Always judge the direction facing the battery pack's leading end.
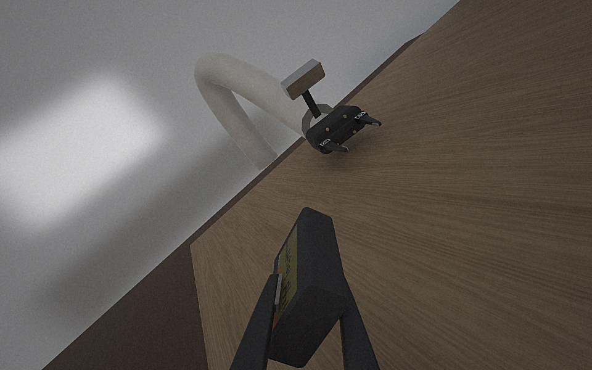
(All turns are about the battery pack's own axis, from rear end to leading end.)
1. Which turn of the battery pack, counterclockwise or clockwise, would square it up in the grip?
Clockwise

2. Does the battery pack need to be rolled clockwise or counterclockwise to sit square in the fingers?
Clockwise
